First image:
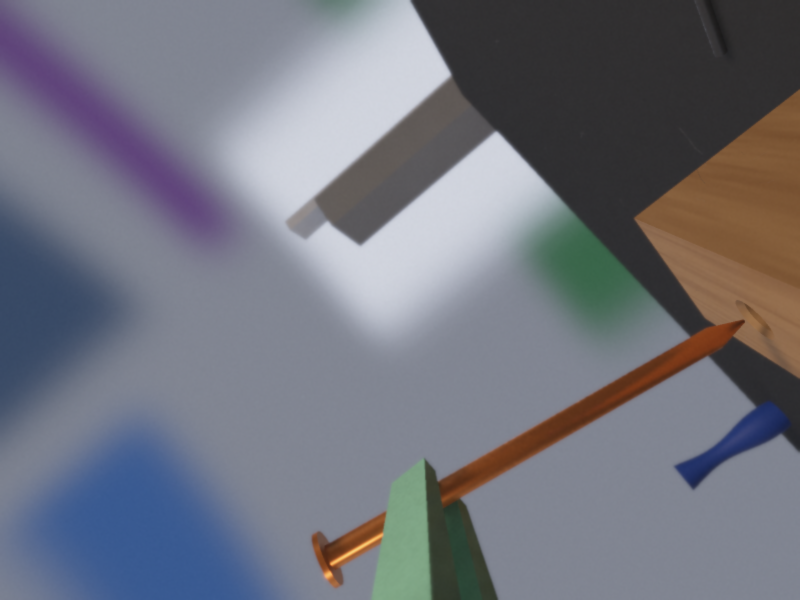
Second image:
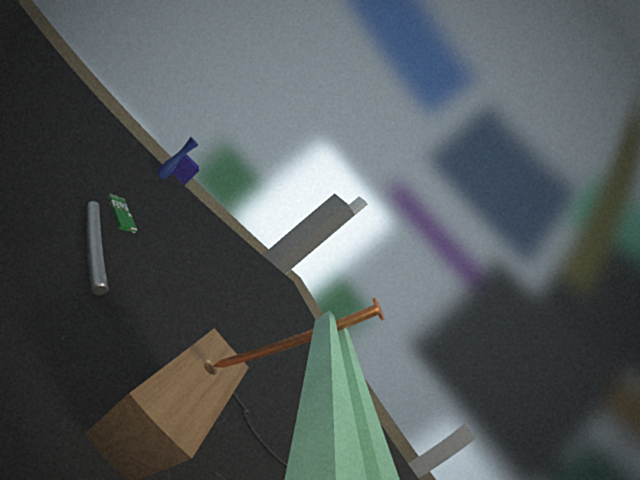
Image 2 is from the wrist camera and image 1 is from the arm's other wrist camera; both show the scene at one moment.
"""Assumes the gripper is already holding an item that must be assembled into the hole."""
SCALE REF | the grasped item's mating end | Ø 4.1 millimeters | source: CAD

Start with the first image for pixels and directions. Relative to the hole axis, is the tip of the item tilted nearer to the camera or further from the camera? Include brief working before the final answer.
If it were straight, the item would be seen about 77° from end-on
It's seen about 60° from end-on
Its rear end leans 77 - 60 = 17° nearer to the camera, so its tip points further from the camera
Answer: further
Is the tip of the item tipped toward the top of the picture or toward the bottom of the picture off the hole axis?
down
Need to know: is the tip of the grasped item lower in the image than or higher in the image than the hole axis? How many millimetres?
higher, 0.8 mm
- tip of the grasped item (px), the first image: x=743, y=321
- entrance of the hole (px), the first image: x=754, y=319
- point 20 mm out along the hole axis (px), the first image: x=655, y=390
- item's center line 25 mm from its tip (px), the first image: x=619, y=392
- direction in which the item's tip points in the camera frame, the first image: [0.88, -0.47, 0.08]
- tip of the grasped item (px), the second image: x=213, y=366
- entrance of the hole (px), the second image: x=210, y=367
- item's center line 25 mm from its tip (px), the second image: x=254, y=354
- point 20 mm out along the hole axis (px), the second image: x=238, y=345
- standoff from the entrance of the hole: 1.3 mm
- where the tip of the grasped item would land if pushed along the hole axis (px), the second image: x=211, y=367
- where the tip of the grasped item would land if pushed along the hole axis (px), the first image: x=750, y=316
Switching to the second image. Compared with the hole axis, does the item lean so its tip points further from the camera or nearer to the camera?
further
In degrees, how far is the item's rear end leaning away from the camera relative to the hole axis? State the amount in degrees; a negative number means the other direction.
-10
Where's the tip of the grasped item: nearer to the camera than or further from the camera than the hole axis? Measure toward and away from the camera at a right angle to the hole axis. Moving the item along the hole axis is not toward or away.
further
